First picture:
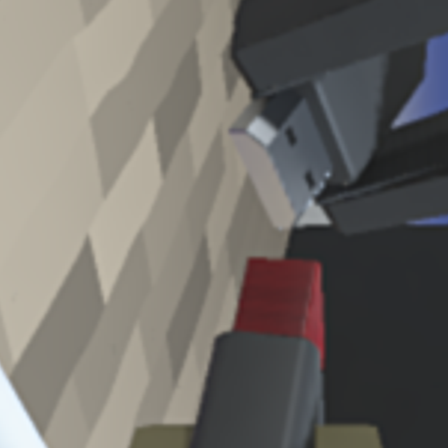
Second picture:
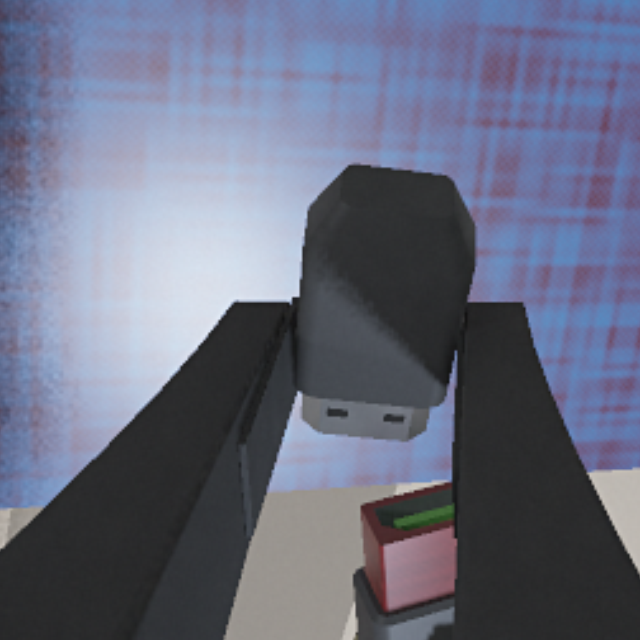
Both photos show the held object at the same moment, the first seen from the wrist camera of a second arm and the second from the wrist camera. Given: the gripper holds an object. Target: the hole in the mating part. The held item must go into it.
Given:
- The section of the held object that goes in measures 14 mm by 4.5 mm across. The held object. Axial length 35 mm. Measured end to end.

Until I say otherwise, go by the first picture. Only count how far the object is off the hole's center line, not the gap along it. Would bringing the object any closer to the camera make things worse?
Yes
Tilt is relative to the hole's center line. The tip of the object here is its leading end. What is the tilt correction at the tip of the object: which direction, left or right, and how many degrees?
Right, 20°
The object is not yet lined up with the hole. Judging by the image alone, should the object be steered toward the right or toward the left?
Toward the right
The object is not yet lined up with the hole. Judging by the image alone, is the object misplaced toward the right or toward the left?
Toward the left
